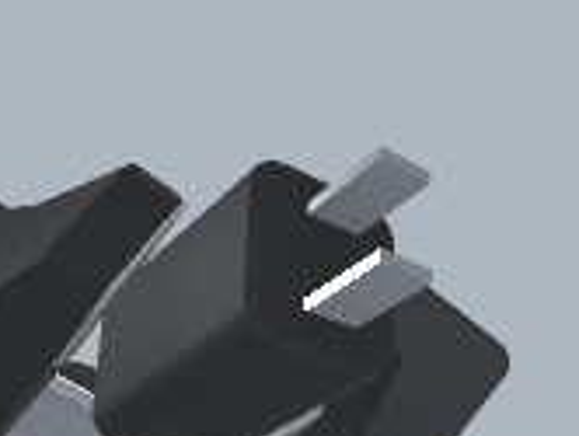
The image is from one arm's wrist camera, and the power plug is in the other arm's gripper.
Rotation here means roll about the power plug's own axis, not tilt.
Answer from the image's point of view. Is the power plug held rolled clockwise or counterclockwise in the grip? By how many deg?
25° counterclockwise
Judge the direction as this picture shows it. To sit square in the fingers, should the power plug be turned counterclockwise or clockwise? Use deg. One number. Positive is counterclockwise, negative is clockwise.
-25
